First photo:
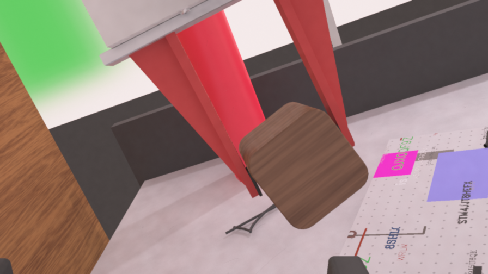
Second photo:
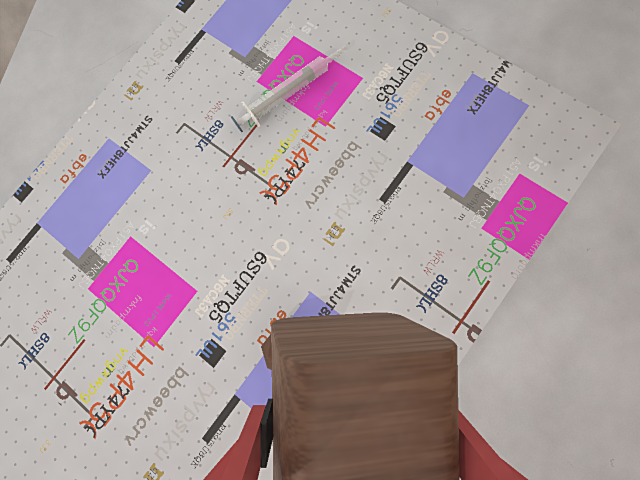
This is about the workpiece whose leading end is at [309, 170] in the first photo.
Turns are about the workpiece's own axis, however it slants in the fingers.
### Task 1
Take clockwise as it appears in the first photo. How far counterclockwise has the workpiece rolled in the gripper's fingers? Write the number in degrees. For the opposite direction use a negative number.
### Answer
11
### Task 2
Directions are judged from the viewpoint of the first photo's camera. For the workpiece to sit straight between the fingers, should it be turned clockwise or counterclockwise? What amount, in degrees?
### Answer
clockwise, 11°
